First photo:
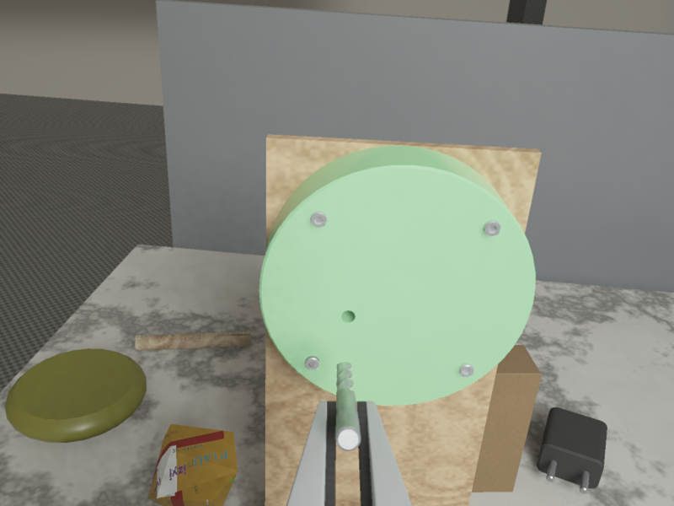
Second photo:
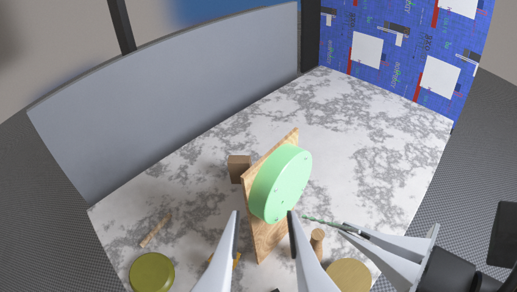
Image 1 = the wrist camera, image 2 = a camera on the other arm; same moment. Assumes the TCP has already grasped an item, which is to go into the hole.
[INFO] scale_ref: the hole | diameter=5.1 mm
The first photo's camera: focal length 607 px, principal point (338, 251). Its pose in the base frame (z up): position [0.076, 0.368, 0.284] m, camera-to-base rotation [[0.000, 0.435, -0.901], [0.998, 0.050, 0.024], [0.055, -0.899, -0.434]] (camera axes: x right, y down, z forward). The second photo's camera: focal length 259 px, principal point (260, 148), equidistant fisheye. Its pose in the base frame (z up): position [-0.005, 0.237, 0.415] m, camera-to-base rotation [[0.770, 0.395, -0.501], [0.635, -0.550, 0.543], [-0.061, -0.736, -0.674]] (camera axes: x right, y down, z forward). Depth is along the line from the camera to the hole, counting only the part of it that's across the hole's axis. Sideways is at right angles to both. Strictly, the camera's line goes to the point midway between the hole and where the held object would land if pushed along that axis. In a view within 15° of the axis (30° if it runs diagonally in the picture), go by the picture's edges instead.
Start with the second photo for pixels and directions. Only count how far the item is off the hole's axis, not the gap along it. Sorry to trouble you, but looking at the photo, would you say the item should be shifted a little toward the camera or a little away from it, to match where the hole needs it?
away
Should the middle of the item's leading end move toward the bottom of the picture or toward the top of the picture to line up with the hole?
up
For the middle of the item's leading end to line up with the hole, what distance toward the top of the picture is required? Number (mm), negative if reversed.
1.4
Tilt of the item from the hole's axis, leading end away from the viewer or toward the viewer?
away
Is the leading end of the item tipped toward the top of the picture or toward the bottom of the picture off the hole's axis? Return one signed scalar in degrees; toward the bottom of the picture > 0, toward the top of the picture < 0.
11
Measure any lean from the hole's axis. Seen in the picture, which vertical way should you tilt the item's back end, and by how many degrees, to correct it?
Down, 11°
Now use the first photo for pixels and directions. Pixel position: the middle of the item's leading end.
(344, 366)
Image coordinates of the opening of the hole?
(348, 316)
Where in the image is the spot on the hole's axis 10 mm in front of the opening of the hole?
(348, 332)
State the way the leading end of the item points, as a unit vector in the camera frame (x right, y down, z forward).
[0.00, -0.01, 1.00]
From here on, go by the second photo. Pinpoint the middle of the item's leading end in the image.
(302, 216)
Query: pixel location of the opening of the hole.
(282, 202)
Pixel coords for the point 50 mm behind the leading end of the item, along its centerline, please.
(340, 226)
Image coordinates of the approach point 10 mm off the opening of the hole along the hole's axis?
(289, 206)
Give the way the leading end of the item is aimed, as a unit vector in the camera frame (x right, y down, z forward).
[-0.66, -0.05, 0.75]
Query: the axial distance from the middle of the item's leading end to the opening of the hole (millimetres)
29.3 mm
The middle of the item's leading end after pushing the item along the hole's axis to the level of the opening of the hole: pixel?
(281, 203)
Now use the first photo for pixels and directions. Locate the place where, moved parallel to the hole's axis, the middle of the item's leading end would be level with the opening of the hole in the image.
(343, 316)
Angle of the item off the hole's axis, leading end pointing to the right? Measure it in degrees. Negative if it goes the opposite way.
-1
